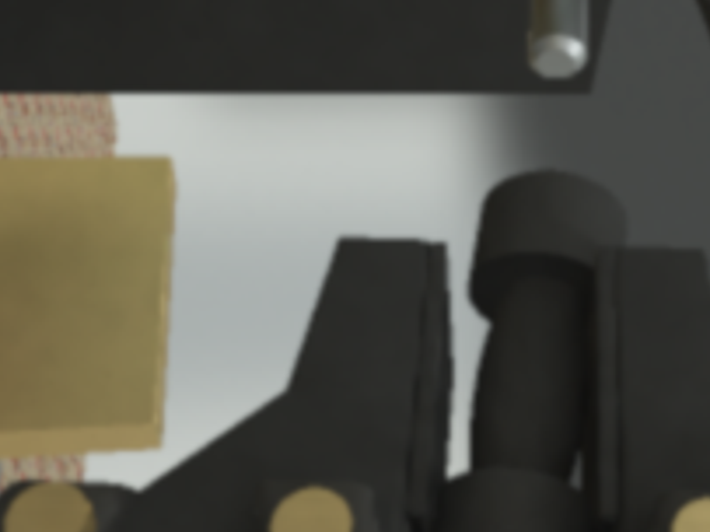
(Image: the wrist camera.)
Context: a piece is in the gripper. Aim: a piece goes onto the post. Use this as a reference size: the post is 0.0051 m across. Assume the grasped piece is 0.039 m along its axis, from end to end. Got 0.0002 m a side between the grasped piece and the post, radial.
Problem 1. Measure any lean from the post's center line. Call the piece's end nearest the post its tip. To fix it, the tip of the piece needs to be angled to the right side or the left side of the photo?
It needs to be angled to the left side.

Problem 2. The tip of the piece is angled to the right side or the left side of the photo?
It is angled to the right side.

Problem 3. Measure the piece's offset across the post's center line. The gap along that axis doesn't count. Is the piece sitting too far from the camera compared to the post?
Yes
